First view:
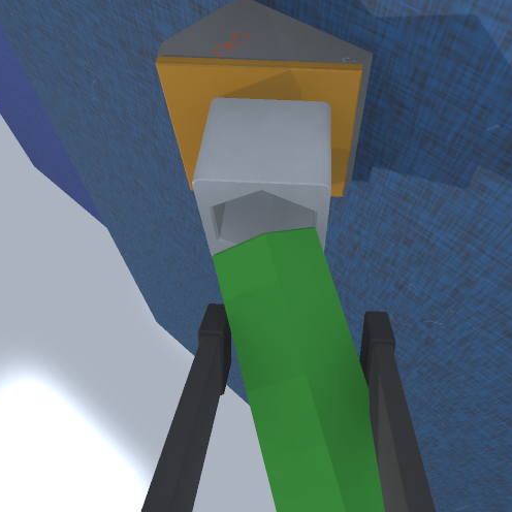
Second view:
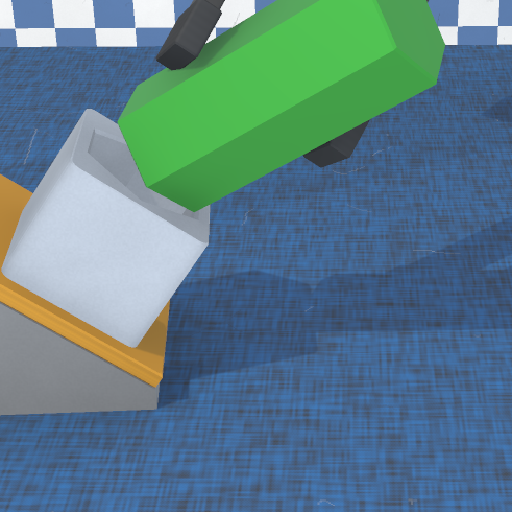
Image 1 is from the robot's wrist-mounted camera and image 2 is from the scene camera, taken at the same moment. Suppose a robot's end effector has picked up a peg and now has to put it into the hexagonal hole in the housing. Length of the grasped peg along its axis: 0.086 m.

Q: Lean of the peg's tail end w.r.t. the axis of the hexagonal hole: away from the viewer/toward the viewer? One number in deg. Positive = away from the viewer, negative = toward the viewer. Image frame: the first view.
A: 17.6
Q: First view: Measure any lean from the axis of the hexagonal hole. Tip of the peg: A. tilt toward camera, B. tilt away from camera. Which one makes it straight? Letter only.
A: B
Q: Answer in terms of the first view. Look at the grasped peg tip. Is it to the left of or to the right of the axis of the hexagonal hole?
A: right
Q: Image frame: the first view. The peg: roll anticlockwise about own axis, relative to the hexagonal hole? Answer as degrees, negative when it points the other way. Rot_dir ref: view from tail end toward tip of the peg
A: -0.6
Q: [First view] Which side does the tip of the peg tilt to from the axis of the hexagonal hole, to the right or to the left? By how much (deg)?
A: left, 21.3 degrees
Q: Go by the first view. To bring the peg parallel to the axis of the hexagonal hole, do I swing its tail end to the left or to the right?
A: left
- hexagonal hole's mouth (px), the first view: [264, 227]
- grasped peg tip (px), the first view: [264, 247]
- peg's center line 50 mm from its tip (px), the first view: [307, 396]
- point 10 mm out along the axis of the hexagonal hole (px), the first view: [262, 251]
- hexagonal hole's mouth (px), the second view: [145, 173]
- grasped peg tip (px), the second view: [163, 150]
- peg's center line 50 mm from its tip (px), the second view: [299, 73]
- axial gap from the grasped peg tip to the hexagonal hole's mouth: 8.8 mm
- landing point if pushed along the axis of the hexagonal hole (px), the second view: [148, 174]
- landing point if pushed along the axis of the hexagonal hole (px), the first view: [266, 226]
